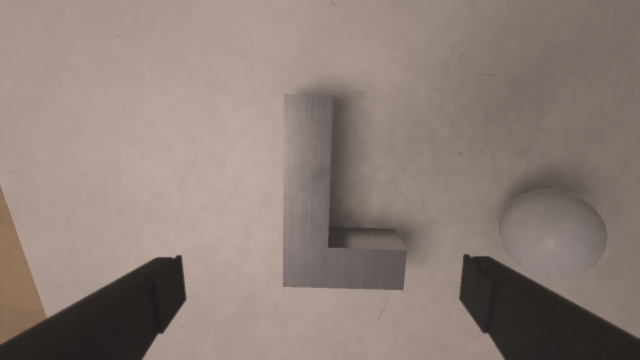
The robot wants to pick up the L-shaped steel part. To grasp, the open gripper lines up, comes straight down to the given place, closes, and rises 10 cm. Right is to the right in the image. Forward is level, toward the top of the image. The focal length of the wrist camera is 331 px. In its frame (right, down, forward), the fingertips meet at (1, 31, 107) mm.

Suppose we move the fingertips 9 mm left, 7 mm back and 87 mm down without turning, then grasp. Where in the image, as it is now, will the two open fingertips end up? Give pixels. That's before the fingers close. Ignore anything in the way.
(230, 211) and (383, 211)

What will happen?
It's held firmly, and lifts cleanly.

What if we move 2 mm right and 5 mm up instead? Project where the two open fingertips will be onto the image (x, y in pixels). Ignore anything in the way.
(184, 284) and (472, 284)

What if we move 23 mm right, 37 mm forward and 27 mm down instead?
(265, 152) and (501, 151)

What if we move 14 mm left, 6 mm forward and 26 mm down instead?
(174, 230) and (399, 230)

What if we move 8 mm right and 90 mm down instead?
(260, 199) and (412, 198)
